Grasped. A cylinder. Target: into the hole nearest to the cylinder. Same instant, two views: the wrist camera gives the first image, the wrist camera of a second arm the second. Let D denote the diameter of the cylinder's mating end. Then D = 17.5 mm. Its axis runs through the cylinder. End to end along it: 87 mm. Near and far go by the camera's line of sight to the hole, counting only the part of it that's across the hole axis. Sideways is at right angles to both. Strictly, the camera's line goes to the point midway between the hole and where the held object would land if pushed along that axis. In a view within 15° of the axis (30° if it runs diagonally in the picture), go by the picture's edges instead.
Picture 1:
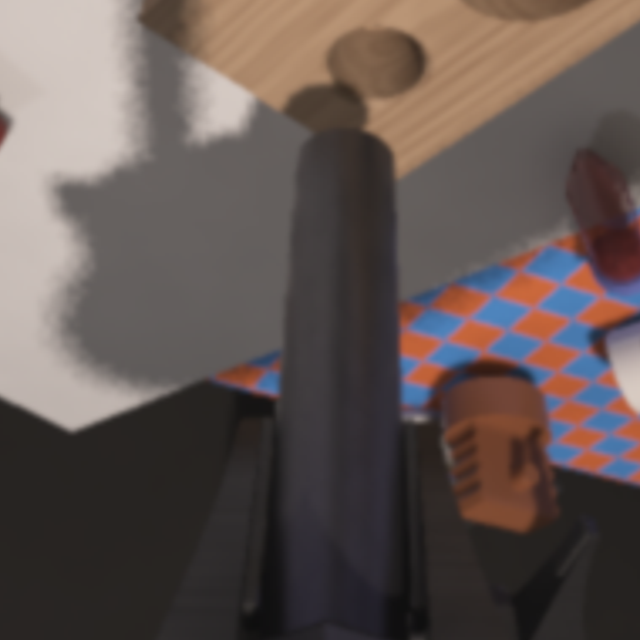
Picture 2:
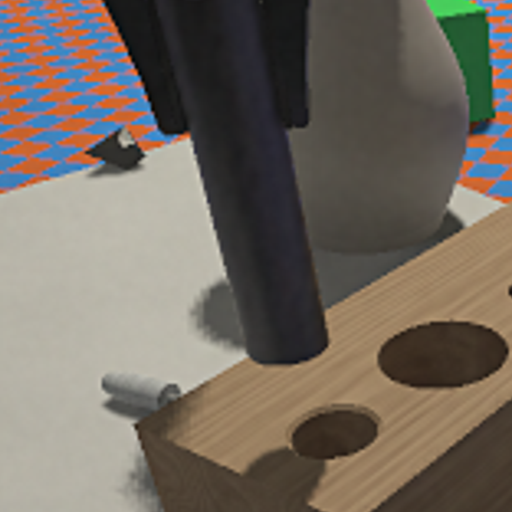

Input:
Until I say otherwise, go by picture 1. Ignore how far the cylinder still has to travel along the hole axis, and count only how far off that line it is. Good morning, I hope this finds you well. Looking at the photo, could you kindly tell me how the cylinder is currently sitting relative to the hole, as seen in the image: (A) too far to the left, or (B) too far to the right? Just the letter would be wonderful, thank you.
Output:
A
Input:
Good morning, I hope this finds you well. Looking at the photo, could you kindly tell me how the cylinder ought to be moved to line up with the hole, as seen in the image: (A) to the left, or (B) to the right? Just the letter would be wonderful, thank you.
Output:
B
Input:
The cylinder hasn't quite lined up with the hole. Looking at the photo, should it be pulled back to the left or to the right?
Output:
It should be pulled back to the right.
